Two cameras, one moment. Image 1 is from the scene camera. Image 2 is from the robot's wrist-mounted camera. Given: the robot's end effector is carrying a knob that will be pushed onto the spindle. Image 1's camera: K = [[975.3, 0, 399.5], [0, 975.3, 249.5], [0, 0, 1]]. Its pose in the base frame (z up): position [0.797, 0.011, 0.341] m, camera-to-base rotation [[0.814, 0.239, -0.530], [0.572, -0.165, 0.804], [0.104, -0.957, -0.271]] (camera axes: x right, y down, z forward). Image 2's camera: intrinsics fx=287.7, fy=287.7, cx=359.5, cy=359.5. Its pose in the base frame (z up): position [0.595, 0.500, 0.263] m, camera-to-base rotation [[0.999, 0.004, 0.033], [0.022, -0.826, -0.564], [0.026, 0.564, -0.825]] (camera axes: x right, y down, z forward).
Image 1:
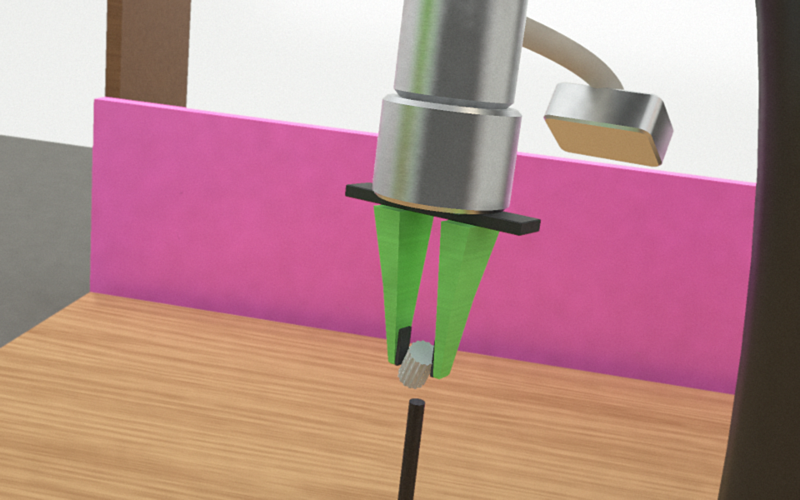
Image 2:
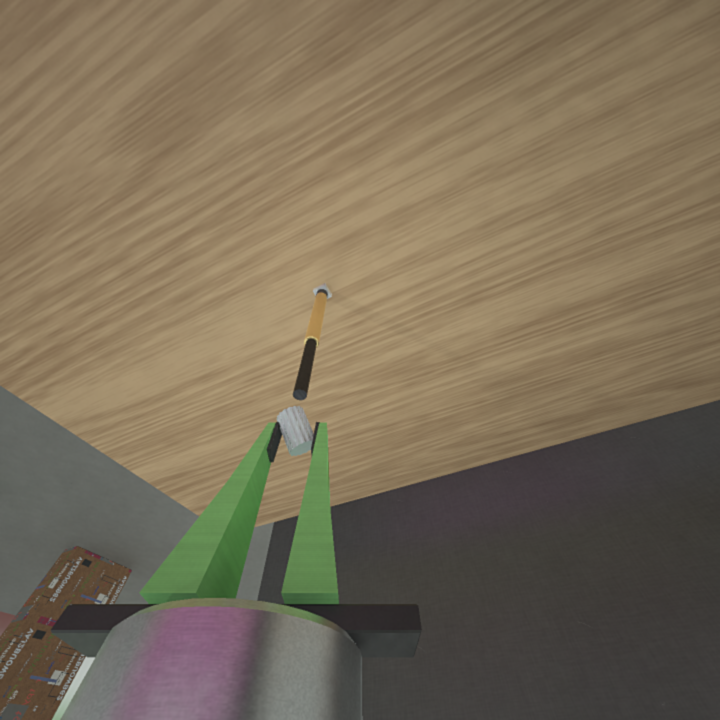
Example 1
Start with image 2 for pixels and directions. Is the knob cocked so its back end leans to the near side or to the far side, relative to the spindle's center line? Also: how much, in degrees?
Far side, 12°
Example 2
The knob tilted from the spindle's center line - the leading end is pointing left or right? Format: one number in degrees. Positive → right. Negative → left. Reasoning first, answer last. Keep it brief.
Leading end at [290, 413]
20 mm back along its center line: [303, 447]
If it were straight, that would be at [282, 444]
The difference has a component of 21.2 px right
At about 2.09 px/mm, that's 21.2 / 2.09 = 10.1 mm
Its back end leans asin(10.1 / 20) = 30° that way, so its leading end points left
Answer: -30
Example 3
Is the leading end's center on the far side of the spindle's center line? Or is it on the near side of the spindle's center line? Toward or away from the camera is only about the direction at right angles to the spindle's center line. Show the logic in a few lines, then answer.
Image 2: leading end at [290, 413], spindle at [299, 395]
Image 1: leading end at [411, 376], spindle at [417, 401]
Let g be the gap along the axis, d the offset away from image 2's camera, and s the offset to the right in image 2
s ≈ -2.9 mm
In image 2 it looks 10.7 mm out along the axis: 0.67 g + 0.74 d + 0.01 s = 10.7
In image 1 it looks 11.7 mm out along the axis: 0.91 g - 0.28 d - 0.3 s = 11.7
Solving: g = 12.8 mm, d = 2.9 mm
Answer: Far side
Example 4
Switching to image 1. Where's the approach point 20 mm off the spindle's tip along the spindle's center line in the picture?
[421, 364]
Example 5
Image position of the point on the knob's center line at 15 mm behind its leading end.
[420, 359]
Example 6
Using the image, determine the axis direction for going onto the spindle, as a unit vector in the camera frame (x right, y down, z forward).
[-0.10, 0.96, 0.27]
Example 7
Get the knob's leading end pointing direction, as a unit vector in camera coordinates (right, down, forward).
[-0.27, 0.65, 0.71]
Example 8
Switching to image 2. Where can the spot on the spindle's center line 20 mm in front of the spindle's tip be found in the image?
[294, 421]
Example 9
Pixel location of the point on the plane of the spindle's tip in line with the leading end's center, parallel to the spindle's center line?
[293, 397]
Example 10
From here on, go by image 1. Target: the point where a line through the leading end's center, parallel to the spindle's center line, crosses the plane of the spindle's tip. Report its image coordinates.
[409, 400]
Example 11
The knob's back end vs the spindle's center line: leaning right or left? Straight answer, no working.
Right
